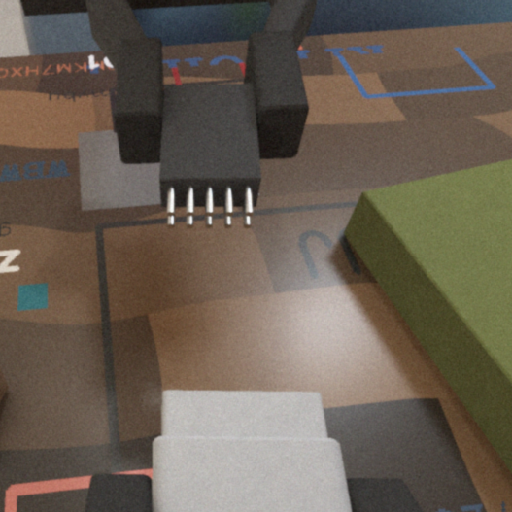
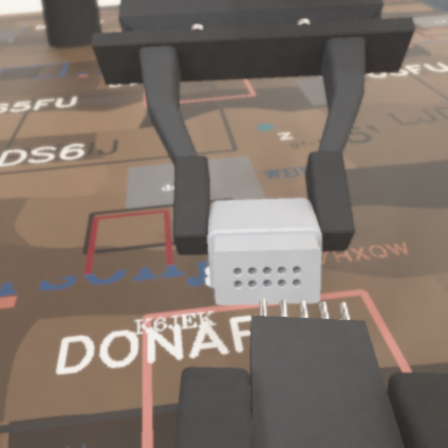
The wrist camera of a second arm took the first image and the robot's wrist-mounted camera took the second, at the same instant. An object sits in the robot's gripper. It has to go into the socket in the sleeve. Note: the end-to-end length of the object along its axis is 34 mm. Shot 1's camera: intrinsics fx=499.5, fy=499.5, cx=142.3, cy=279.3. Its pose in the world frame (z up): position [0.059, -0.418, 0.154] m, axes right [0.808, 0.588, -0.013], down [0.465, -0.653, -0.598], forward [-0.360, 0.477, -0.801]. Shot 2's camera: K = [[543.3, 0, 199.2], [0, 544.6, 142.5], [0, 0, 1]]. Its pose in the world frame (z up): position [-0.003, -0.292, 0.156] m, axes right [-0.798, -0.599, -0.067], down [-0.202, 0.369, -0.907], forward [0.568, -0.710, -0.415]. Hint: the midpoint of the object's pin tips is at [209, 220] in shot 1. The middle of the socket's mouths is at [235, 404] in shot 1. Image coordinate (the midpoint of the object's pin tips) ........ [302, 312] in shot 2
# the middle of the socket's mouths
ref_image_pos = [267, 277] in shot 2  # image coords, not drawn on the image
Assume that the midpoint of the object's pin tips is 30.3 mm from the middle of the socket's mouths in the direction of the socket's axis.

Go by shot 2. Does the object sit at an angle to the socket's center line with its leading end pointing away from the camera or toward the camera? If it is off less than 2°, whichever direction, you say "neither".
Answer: neither

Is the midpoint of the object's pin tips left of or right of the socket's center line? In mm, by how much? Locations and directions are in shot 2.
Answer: Right, 5.9 mm

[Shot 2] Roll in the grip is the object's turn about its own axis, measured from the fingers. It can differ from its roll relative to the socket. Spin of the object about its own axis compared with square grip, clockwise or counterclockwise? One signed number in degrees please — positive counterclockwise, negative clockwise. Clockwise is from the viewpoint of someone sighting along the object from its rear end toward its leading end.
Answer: 0

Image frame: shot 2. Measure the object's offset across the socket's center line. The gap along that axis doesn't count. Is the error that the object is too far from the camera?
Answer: No

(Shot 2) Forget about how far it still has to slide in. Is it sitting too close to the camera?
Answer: Yes

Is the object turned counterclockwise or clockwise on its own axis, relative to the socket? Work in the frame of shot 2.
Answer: Clockwise
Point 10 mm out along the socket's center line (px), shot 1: [231, 350]
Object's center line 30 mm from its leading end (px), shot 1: [207, 111]
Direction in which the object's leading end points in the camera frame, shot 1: [-0.06, 0.84, -0.53]
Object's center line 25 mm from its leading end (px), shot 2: [319, 430]
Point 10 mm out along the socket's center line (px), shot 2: [270, 302]
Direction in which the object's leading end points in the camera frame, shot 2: [0.08, -0.35, 0.93]
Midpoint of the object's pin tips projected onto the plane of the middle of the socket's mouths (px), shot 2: [284, 230]
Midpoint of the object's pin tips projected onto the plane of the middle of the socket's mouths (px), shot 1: [219, 380]

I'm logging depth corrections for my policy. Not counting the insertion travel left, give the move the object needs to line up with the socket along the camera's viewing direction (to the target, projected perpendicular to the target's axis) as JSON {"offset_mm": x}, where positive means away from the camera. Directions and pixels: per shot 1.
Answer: {"offset_mm": 12.8}

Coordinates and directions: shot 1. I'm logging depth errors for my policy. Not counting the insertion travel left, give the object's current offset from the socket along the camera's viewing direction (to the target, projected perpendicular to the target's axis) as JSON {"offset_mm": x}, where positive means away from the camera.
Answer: {"offset_mm": -12.8}

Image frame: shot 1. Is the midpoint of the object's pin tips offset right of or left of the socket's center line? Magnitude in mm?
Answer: Left, 2.4 mm

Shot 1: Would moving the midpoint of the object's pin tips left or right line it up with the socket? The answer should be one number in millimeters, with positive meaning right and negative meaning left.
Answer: 2.4
